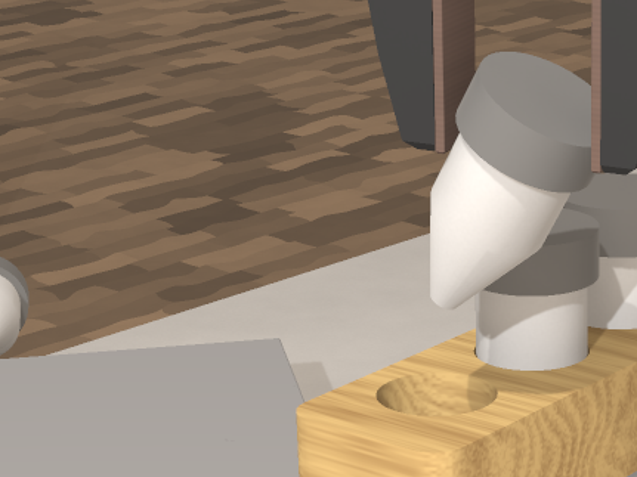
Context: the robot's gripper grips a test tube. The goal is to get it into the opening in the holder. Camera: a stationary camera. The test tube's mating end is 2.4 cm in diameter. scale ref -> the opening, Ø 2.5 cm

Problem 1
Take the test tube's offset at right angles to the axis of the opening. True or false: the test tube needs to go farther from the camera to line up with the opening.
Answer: True
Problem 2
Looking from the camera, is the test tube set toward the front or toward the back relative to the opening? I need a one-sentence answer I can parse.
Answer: It is set toward the front.
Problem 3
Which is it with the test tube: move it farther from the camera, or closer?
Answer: Move it farther from the camera, 9 mm.
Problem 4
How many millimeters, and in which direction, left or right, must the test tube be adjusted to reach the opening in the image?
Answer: 2 mm, left
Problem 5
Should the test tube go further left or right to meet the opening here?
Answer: left
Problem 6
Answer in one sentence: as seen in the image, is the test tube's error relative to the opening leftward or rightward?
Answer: Its error is rightward.
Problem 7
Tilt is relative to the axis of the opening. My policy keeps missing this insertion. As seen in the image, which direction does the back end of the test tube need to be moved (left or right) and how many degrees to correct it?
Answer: Left, 24 degrees
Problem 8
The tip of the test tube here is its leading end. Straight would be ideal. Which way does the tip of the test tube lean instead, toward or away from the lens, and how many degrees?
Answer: Away from the lens, 17°
